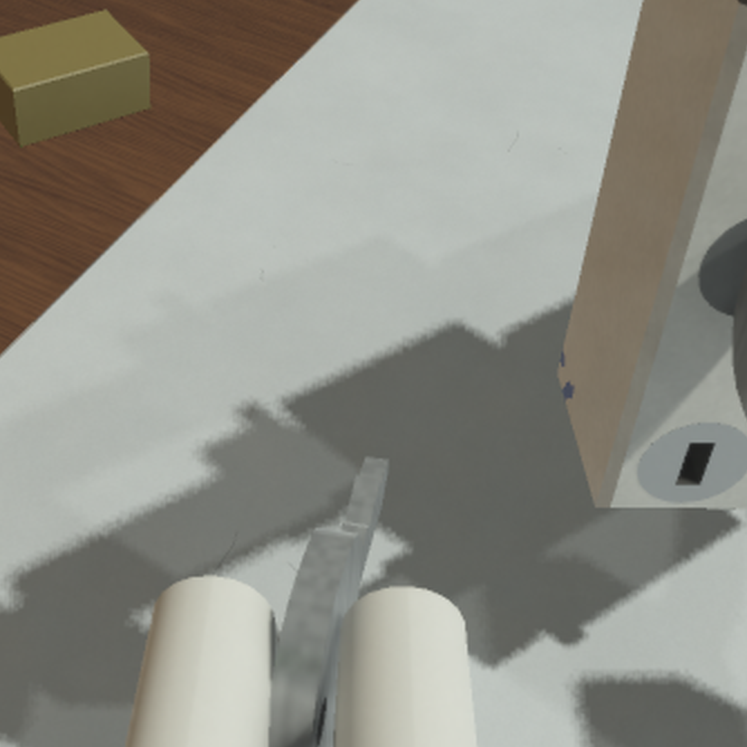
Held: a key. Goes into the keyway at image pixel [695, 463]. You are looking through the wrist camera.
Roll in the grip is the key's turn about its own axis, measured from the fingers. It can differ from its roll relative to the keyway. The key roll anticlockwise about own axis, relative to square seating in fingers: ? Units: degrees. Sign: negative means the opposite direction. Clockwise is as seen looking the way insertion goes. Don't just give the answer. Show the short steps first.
Across its tip, its midline runs from (365, 463) to (388, 467)
Square in the fingers, that would run from (365, 463) to (388, 467)
So it's rolled about 0°
=> 0
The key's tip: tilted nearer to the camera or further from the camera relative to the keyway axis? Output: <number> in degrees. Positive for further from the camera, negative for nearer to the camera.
15
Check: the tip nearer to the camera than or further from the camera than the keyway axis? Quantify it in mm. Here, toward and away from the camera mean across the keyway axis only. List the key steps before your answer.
Tip at (376, 465), keyway at (695, 463)
Gap along the axis ≈ 1.7 mm
Pushed straight in, it lands at (375, 454)
Its miss has a component of 78.6 px nearer to the camera
Scale that way ≈ 6.49 px/mm
Offset = 78.6 / 6.49 = 12.1 mm
=> nearer, 12.1 mm
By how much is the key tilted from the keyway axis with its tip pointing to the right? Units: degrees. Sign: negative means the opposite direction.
10
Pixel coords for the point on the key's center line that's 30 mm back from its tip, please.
(317, 660)
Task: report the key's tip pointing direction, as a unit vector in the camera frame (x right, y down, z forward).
[0.23, -0.50, 0.84]
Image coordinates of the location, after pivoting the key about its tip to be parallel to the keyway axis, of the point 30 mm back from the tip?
(401, 714)
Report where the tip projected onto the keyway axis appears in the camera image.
(699, 474)
